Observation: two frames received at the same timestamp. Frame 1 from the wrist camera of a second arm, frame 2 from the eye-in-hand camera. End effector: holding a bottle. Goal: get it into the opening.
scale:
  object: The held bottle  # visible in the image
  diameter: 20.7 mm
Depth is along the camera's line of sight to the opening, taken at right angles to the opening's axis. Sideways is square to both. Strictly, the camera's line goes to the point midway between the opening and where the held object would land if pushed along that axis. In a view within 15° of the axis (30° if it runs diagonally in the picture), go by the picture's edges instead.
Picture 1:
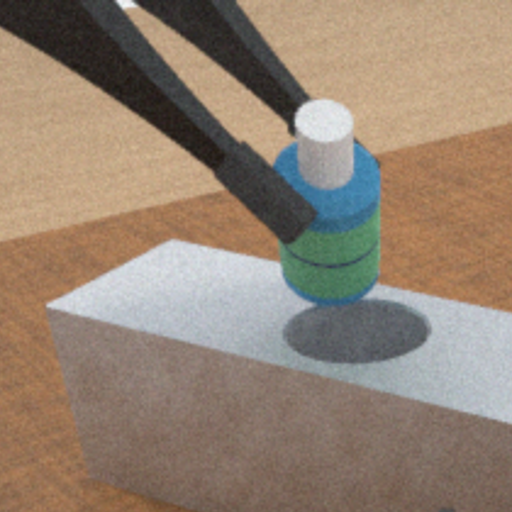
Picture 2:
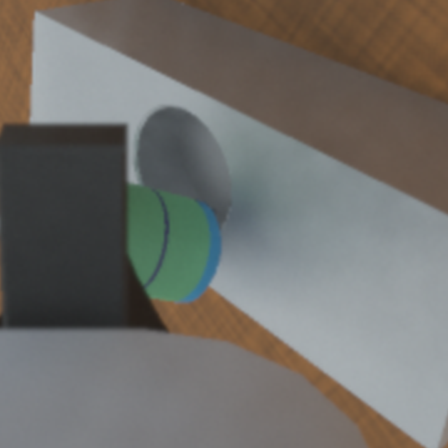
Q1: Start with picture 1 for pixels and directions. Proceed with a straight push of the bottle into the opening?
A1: Not yet. Tilt the bottle's rear end 2.2° to the left and 28.7° away from the viewer, pivoting on its leading end. Move the bottle 4.6 mm to the right and 15.9 mm toward the viewer. Then push it straight in.
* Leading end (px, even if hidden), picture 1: [330, 272]
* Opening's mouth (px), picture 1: [357, 329]
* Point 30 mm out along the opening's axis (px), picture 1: [345, 185]
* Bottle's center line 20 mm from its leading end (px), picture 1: [328, 208]
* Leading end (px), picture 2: [195, 252]
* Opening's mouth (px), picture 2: [178, 173]
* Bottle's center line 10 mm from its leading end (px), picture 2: [156, 243]
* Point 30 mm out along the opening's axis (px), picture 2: [68, 215]
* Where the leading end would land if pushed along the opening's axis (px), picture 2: [214, 242]
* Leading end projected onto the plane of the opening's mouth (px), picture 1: [333, 298]

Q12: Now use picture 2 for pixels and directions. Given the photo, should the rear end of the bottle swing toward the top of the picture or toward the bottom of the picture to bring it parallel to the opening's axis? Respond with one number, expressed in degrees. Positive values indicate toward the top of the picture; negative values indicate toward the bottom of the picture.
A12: -28.7
